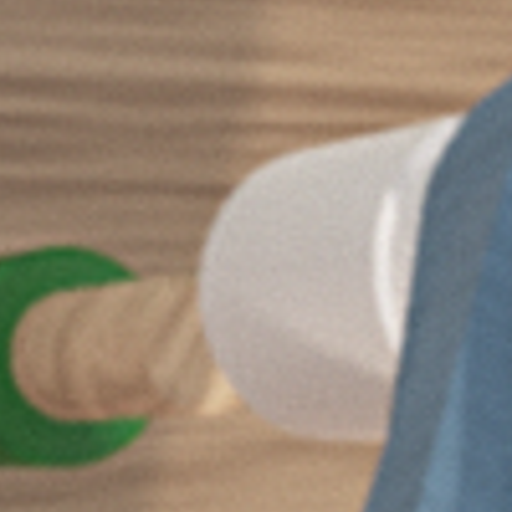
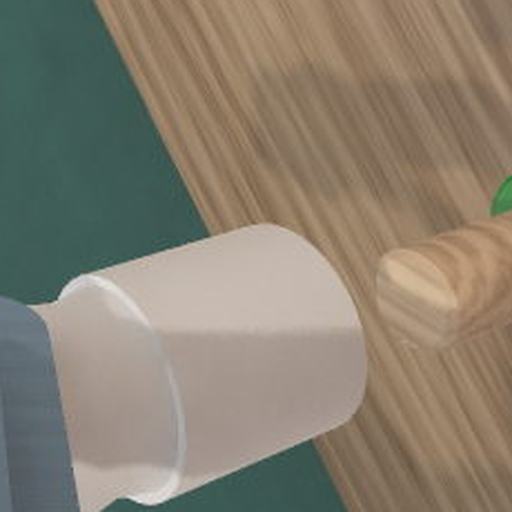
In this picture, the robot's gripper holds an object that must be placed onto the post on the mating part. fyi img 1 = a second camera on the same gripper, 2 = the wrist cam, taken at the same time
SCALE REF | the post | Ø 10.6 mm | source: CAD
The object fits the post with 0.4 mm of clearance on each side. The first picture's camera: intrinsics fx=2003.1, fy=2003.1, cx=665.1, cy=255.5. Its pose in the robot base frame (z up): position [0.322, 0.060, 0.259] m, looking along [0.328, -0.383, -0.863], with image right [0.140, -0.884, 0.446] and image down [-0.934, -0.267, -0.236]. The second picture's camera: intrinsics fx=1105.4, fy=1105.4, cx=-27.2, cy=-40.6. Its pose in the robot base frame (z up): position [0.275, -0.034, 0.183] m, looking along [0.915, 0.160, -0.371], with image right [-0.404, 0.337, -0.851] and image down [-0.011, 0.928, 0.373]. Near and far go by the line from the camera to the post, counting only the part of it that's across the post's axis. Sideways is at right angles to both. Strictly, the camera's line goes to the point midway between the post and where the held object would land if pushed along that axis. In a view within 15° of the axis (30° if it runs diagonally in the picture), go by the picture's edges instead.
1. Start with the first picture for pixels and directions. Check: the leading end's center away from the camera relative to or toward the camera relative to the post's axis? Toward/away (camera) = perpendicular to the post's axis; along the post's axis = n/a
Away
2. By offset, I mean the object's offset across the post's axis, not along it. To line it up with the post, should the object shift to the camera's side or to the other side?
the camera's side
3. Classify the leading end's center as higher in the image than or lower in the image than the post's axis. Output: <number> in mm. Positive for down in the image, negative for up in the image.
-2.4
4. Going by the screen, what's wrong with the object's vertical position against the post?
It's high
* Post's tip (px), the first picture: (213, 341)
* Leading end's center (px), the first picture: (328, 294)
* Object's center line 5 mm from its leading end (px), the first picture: (368, 289)
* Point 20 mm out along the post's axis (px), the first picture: (361, 327)
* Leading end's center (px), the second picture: (289, 323)
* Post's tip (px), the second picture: (409, 302)
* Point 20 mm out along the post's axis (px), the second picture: (263, 356)
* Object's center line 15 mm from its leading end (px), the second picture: (169, 366)
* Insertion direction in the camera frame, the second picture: [0.87, -0.11, 0.47]
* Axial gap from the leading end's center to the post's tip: 13.7 mm
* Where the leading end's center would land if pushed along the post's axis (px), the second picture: (386, 289)
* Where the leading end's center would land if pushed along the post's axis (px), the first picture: (230, 306)
